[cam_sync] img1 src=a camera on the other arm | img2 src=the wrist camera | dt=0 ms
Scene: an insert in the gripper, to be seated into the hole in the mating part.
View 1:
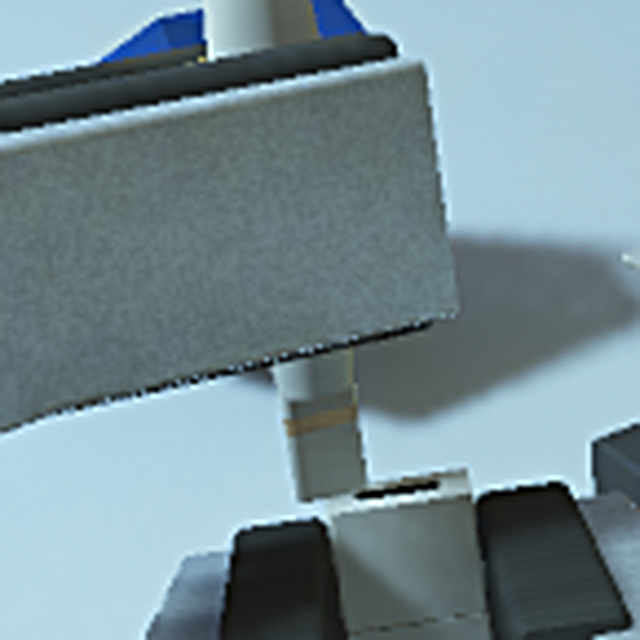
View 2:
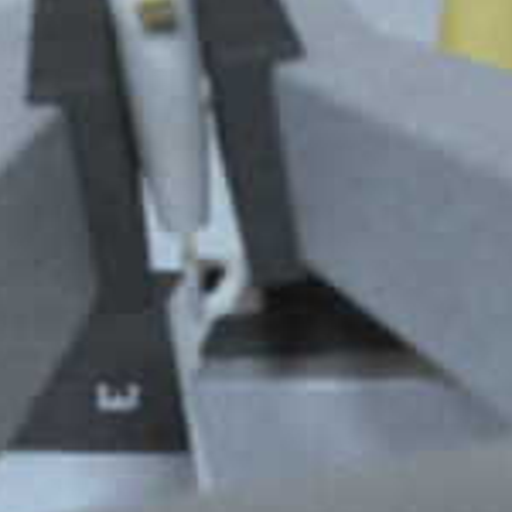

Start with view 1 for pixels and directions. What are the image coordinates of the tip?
(332, 494)

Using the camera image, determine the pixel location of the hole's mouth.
(397, 491)

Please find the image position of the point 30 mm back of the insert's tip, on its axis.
(263, 48)

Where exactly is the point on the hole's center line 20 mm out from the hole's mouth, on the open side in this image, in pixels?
(354, 199)

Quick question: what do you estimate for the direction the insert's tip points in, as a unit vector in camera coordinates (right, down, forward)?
[0.15, 0.92, 0.36]

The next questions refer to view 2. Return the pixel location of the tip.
(194, 299)

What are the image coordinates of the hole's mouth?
(211, 280)

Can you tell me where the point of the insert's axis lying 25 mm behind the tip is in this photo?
(158, 35)

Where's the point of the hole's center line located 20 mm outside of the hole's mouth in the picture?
(177, 77)

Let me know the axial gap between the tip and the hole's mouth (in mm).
0.4 mm

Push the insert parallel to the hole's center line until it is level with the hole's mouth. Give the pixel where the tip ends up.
(195, 303)

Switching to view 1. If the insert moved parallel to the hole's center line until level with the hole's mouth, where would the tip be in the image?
(333, 498)

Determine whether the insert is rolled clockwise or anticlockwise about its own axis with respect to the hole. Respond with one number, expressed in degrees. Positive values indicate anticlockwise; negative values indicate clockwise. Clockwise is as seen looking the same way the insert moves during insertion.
19

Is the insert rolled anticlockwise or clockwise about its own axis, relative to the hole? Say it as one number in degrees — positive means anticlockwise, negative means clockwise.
19

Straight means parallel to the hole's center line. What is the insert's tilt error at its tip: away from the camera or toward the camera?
The tip is off by 2° away from the camera.

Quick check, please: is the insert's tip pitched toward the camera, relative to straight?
No

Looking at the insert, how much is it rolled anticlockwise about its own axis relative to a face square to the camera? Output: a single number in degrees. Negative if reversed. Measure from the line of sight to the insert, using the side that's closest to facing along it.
18
